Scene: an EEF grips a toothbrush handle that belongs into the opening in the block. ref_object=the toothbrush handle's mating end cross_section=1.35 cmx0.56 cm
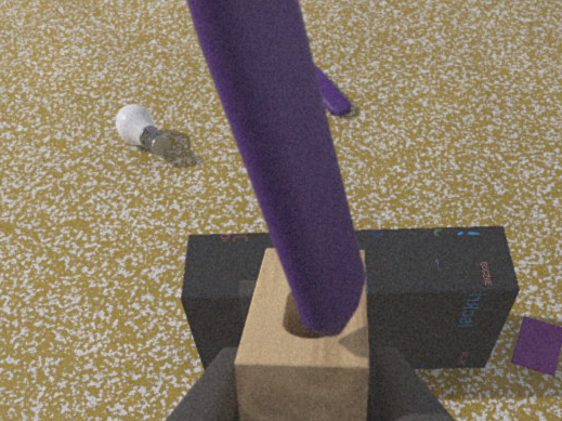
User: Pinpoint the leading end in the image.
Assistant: (340, 317)
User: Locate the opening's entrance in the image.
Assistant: (313, 309)
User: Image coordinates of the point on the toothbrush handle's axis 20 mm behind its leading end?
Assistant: (305, 201)
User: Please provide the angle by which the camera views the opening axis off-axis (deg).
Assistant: 60
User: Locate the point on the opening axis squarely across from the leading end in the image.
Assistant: (313, 294)
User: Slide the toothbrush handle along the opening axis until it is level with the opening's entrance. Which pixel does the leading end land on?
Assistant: (340, 333)
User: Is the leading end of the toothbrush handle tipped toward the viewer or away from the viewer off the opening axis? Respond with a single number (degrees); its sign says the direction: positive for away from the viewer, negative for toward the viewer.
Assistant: 12
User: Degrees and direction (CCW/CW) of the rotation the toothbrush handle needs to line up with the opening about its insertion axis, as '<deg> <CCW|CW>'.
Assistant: 28 CCW
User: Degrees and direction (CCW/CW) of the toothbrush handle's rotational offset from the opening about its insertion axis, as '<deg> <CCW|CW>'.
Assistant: 28 CW
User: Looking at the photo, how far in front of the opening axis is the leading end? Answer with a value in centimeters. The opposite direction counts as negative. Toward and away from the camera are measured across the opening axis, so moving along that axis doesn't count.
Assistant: 0.72
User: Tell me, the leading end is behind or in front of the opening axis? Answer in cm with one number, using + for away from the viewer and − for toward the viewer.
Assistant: -0.72
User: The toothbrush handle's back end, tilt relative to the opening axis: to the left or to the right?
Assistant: left
